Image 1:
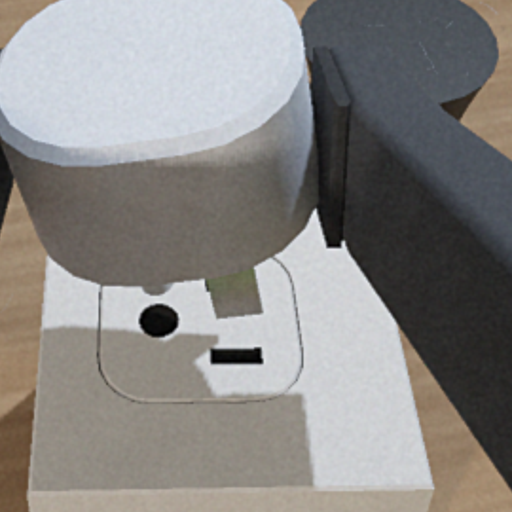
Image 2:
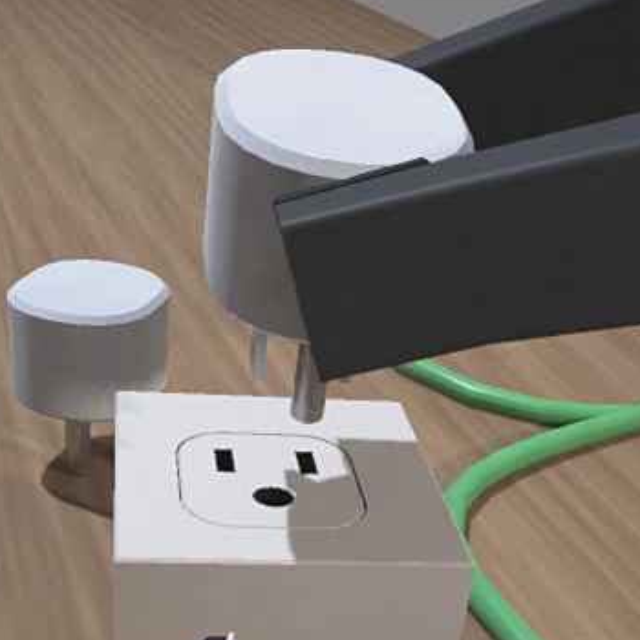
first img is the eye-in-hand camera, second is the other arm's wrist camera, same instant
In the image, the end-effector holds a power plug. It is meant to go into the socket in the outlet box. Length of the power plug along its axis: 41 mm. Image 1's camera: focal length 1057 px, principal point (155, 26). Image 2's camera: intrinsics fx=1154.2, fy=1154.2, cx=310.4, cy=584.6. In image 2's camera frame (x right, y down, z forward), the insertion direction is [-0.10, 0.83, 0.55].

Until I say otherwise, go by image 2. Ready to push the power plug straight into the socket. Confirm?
Not yet. Tilt the power plug's back end 10.1 degrees away from the viewer, pivoting on its lower end. Shift the power plug 3.5 mm to the left. Then push it straight in.
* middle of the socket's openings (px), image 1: (198, 319)
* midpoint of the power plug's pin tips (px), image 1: (199, 278)
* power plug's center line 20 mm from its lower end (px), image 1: (174, 181)
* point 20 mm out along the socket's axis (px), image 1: (201, 231)
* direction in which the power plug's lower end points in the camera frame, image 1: [0.18, 0.76, 0.62]
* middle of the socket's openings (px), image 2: (269, 477)
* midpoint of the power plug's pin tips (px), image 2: (302, 391)
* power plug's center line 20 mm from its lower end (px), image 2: (320, 265)
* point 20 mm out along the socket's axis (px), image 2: (281, 352)
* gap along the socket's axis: 14.2 mm
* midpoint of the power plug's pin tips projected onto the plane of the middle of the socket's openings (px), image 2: (292, 479)
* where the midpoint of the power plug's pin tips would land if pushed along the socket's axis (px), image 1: (198, 340)
